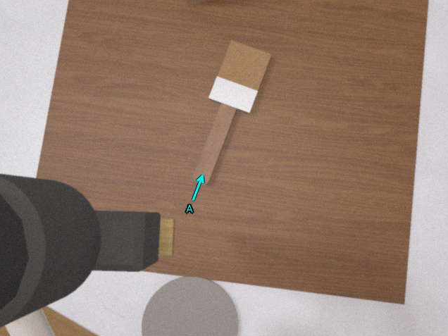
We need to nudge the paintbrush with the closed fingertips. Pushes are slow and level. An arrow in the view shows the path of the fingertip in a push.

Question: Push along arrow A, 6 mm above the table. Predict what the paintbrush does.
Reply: It slides along with almost no turn.
